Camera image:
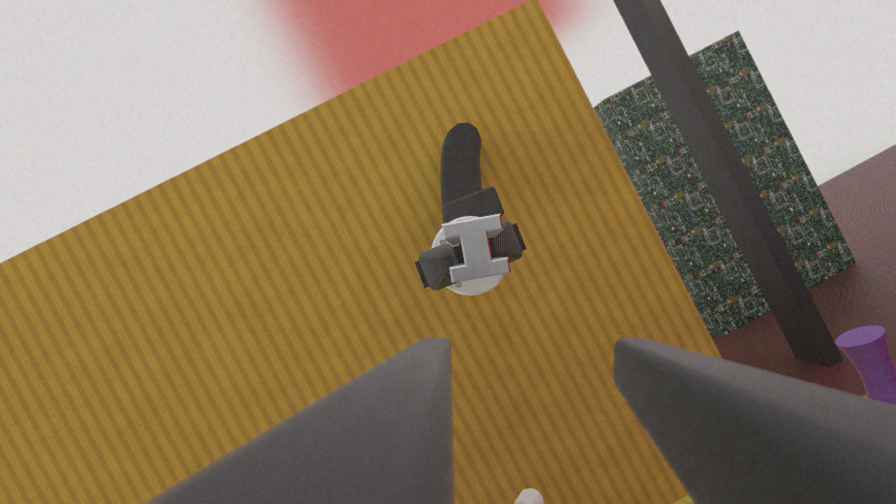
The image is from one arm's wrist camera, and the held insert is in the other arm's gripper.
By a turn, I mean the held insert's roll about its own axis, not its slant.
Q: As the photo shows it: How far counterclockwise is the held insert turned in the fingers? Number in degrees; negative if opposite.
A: -11.0

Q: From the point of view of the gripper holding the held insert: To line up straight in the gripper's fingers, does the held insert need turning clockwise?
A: yes

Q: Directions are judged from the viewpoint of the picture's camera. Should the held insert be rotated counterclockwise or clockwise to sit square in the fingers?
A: counterclockwise

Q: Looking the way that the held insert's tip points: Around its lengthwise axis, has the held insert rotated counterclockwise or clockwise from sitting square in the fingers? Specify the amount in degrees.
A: 11.0 degrees counterclockwise

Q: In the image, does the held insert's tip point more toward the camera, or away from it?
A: toward
